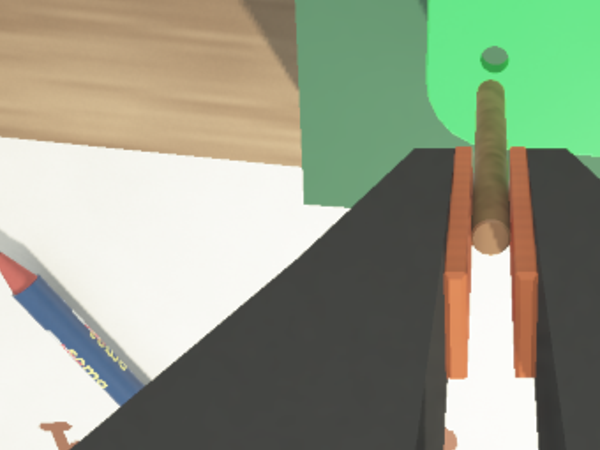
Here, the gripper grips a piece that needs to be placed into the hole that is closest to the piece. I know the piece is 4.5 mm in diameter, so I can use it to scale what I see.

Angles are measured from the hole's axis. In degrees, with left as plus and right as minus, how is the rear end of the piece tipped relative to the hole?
-2°

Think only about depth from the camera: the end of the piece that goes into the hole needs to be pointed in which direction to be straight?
Toward the camera
